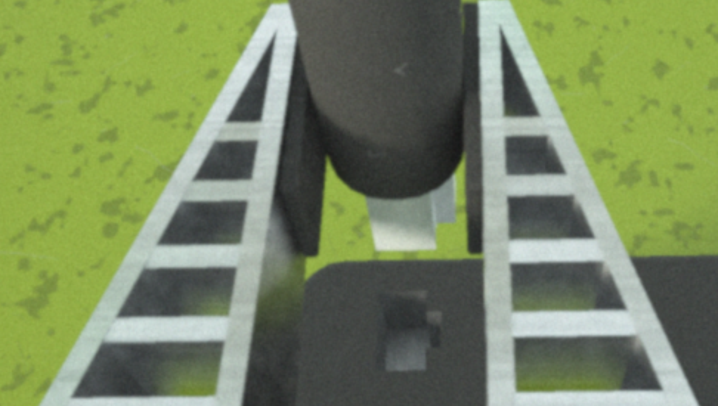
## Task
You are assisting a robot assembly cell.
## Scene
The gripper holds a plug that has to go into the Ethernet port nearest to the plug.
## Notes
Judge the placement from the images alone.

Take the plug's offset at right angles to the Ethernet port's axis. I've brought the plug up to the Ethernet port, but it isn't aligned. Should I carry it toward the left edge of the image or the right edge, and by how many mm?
The left edge, 3 mm
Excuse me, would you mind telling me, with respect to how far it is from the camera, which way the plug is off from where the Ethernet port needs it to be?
Too near the camera
